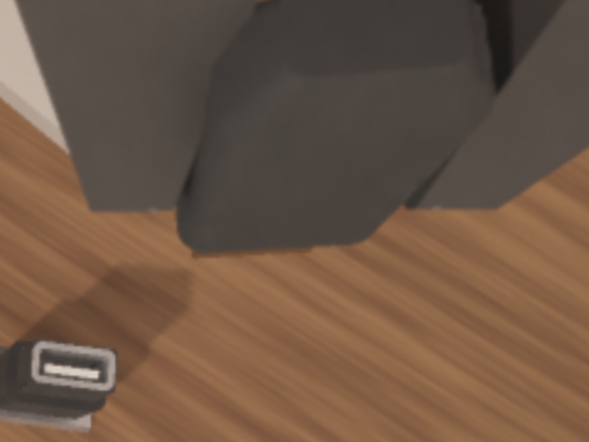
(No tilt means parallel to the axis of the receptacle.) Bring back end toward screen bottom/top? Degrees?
Toward screen bottom, 2°
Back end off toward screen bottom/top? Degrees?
Toward screen top, 2°
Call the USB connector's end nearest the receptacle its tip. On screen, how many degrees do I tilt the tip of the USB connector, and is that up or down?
2°, up
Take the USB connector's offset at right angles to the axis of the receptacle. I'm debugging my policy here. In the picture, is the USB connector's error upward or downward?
Upward
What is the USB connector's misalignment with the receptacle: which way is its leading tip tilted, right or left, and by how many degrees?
Right, 13 degrees
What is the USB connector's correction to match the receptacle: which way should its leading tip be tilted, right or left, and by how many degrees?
Left, 13 degrees
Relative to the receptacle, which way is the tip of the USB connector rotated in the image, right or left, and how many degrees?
Right, 13 degrees
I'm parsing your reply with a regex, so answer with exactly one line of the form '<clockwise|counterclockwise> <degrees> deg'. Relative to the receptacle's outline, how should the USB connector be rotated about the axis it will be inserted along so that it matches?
clockwise 8 deg
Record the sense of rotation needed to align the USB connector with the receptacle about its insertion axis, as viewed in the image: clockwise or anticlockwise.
clockwise
